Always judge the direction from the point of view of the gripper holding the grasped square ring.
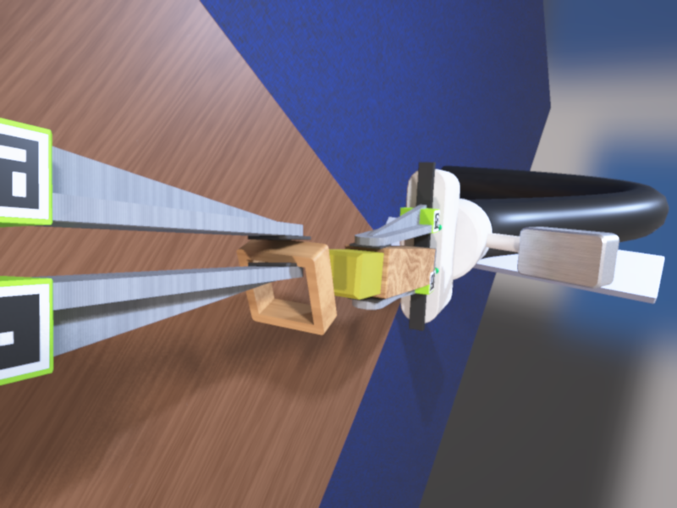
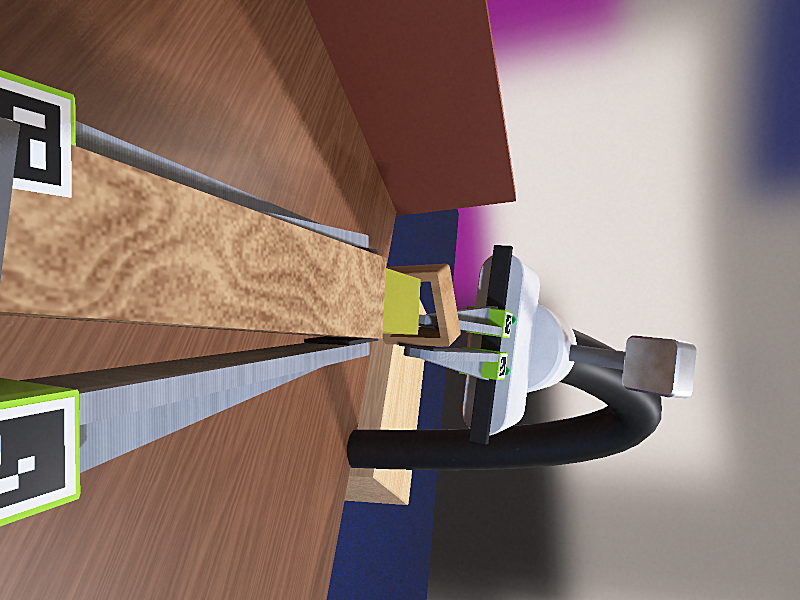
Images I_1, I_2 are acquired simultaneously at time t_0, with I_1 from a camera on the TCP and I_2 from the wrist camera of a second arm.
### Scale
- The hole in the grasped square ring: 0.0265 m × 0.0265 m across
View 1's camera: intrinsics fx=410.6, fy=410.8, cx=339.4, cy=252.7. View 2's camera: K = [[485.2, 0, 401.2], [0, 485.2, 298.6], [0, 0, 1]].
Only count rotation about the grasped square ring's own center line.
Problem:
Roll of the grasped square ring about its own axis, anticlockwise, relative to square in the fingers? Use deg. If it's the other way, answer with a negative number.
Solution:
-7
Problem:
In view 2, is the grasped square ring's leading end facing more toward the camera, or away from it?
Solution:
Toward
